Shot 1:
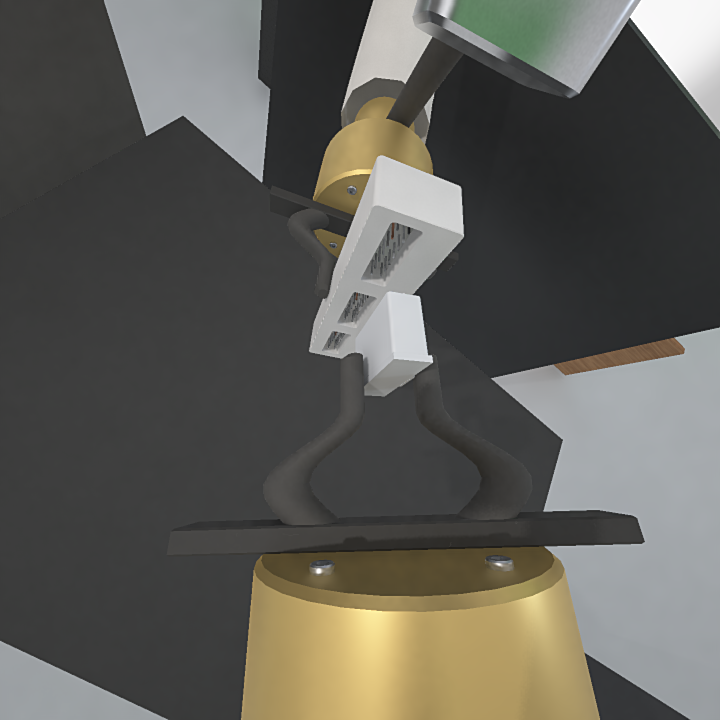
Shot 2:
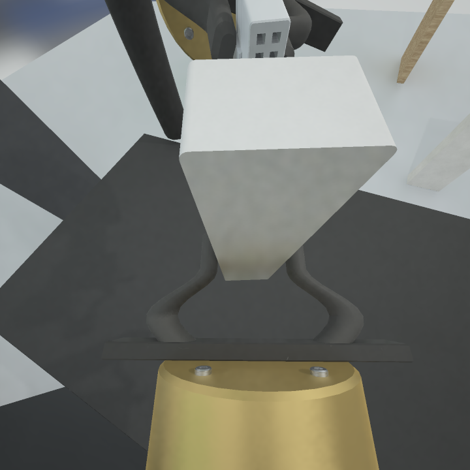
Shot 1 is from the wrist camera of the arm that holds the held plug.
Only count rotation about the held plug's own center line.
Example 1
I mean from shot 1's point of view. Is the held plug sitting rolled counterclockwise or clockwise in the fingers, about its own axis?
Clockwise

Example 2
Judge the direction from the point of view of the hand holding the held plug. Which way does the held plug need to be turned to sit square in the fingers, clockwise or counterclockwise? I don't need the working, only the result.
Counterclockwise

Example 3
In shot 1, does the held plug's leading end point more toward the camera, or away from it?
Away

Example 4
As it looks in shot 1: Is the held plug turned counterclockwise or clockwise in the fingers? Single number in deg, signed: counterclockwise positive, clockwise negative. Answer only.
-20
